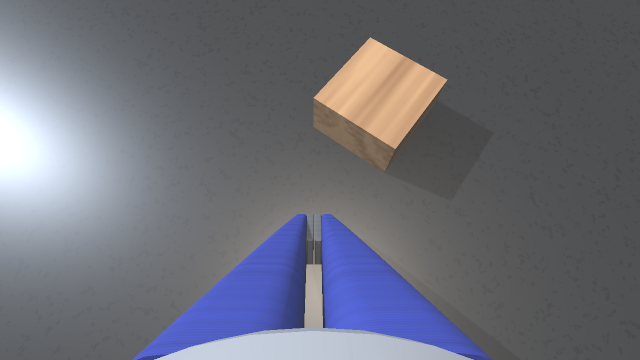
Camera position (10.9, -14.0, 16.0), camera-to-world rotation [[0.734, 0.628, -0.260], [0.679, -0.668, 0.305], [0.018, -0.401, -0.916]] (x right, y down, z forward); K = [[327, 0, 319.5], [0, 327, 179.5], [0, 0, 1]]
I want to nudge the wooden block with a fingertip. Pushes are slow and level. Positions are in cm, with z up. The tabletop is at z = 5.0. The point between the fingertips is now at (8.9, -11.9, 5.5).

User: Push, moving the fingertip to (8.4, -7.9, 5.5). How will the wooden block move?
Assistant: It slides, and turns counterclockwise by about 15° (seen from above).

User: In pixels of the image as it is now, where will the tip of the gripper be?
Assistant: (376, 140)

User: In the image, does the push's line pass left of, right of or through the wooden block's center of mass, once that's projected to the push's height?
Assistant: Right of it
